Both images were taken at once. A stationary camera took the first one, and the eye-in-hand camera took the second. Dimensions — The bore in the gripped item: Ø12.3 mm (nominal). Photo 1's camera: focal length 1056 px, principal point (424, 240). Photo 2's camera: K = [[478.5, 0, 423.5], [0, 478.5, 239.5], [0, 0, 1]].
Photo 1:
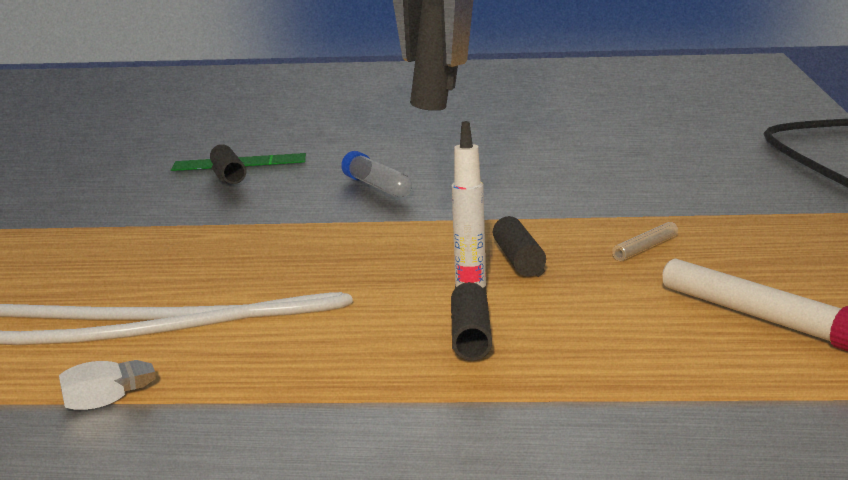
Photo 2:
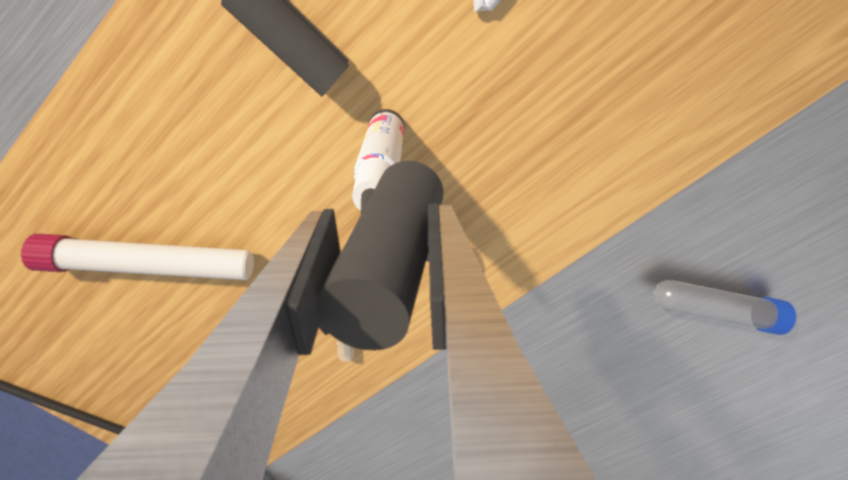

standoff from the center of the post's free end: 0.76 cm

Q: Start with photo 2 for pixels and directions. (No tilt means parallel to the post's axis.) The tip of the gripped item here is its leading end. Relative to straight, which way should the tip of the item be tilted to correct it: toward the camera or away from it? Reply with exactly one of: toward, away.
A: away

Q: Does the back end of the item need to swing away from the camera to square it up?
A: No
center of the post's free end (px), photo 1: (465, 122)
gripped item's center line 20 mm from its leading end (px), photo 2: (392, 237)
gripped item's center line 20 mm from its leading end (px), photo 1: (434, 58)
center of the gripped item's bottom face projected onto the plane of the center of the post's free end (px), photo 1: (428, 123)

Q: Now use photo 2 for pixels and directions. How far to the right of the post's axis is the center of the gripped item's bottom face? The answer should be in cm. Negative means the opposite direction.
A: +0.98

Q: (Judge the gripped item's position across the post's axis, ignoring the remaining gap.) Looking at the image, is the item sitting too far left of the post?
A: No
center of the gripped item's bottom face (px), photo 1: (428, 105)

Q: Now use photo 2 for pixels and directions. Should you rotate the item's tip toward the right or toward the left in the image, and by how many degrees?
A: Toward the left, 8°
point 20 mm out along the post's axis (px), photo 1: (464, 74)
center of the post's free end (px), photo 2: (367, 215)

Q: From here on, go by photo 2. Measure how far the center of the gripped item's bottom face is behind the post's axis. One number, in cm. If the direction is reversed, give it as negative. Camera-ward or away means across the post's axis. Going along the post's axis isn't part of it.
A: -1.20

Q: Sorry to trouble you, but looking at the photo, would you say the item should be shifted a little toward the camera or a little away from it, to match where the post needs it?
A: away
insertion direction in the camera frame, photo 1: [0.04, 0.94, 0.34]
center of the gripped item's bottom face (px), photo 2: (411, 190)
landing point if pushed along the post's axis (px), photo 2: (411, 177)

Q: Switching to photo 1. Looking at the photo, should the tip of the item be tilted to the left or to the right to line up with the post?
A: To the right.

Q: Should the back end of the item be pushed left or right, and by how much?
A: Left, 10°
